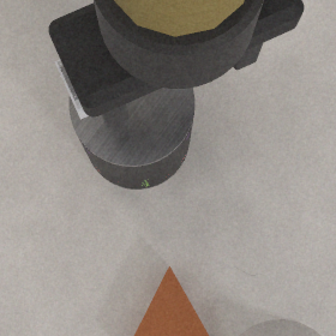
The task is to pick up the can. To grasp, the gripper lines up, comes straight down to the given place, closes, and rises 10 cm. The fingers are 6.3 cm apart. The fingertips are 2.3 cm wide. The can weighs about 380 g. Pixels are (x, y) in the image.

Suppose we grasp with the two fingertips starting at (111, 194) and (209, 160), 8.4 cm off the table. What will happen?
A finger catches its edge, and pushes it aside.
